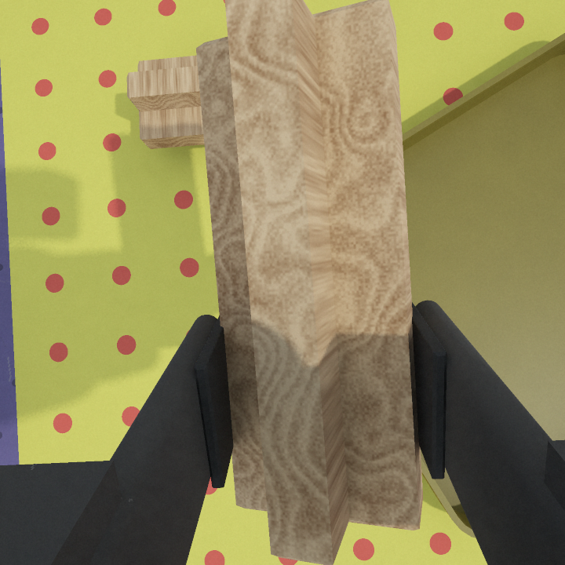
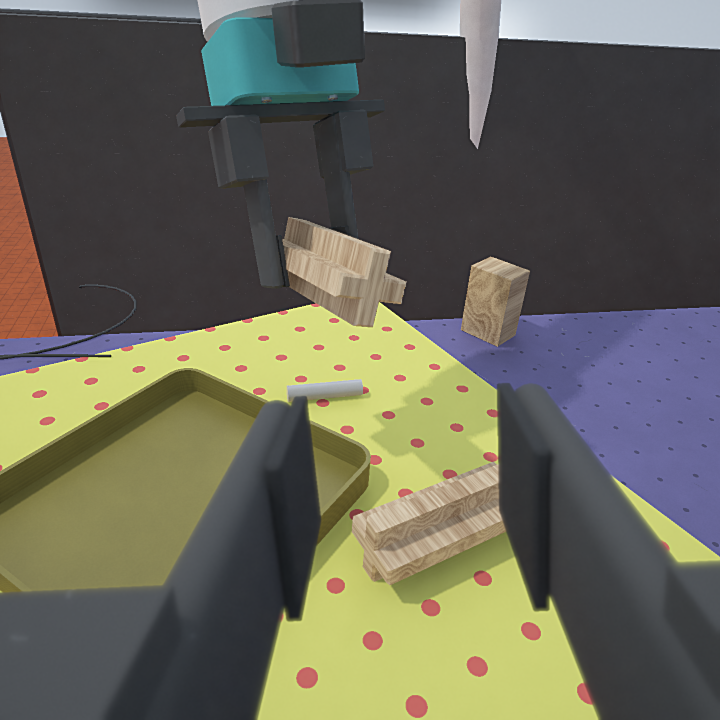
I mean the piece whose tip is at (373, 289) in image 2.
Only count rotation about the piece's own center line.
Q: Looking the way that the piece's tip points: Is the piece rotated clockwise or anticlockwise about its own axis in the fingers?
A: anticlockwise
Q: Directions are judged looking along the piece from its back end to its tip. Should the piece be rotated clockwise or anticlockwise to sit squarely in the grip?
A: clockwise
